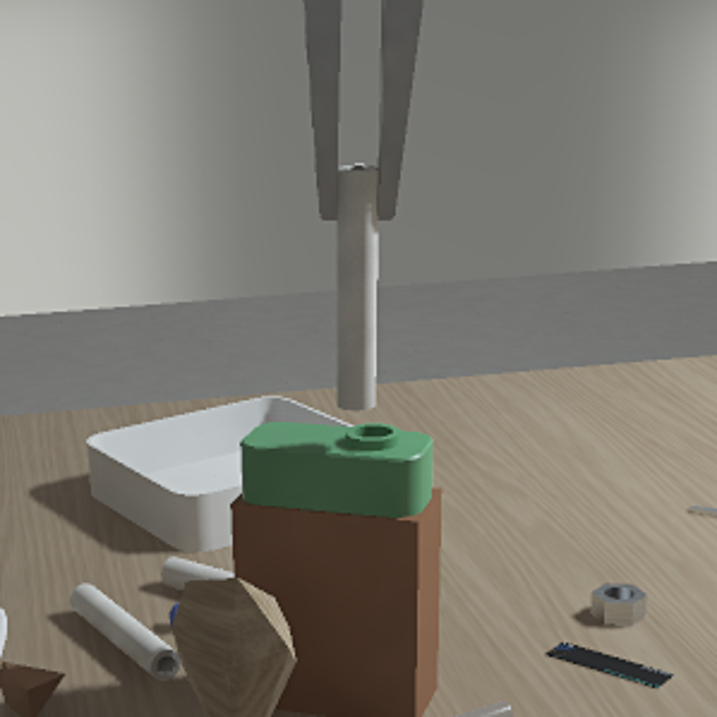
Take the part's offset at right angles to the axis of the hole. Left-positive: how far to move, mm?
-7.7 mm
